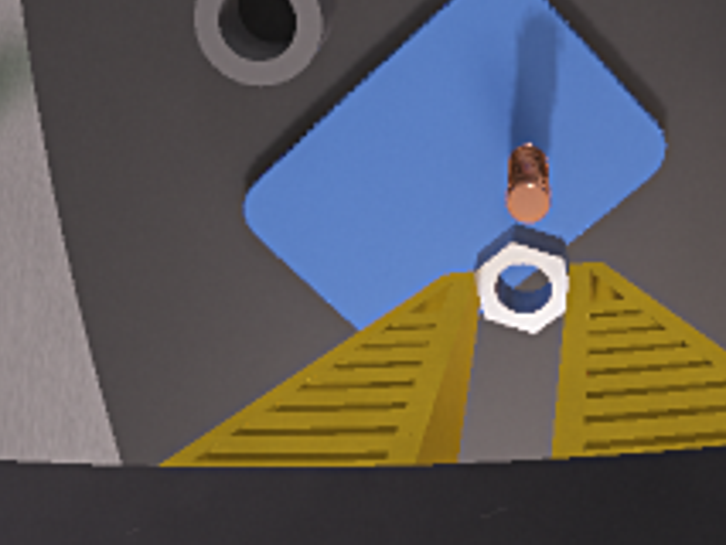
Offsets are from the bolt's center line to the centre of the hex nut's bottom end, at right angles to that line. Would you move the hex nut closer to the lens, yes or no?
No
